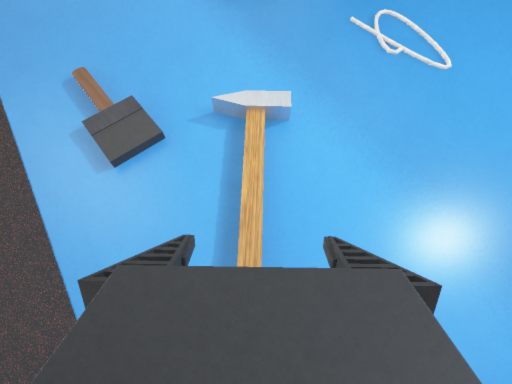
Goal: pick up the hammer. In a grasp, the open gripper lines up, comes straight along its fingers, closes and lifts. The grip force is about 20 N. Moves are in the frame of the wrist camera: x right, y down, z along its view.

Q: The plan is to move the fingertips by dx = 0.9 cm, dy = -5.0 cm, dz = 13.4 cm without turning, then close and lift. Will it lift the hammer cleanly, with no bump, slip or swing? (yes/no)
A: no

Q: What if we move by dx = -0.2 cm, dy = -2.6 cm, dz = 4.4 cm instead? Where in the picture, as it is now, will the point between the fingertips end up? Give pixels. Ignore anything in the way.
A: [255, 194]

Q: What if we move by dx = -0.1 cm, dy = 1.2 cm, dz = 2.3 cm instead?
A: [257, 254]

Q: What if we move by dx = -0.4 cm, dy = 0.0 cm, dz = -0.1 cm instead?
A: [252, 241]

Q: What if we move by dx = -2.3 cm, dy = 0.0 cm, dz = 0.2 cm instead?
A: [219, 239]
